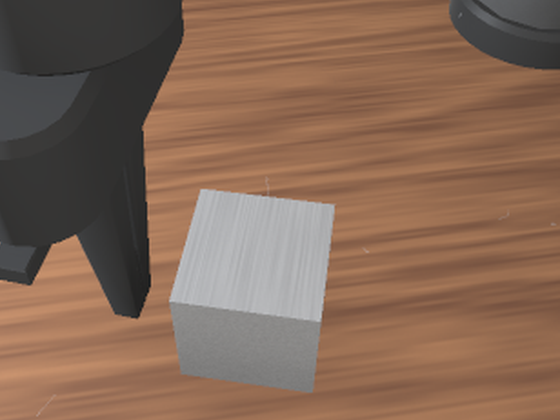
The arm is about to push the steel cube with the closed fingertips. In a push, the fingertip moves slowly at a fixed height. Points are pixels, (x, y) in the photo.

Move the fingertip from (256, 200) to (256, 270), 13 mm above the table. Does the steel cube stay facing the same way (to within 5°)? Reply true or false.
true
